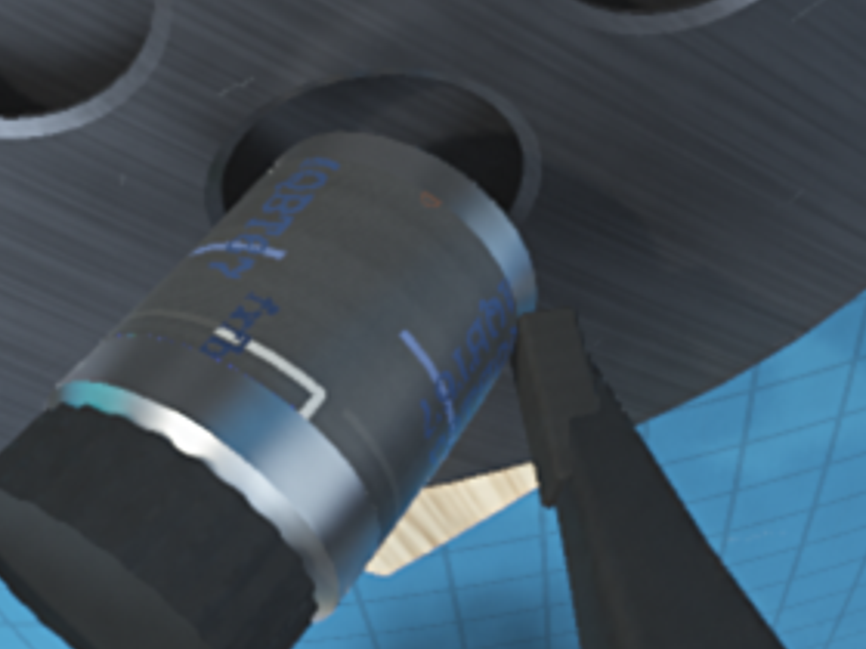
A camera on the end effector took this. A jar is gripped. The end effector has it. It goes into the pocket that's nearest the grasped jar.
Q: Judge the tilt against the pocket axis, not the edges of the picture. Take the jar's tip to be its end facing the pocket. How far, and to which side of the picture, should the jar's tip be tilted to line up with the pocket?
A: 34° to the left
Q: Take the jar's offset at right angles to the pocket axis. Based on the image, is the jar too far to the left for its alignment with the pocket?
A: No
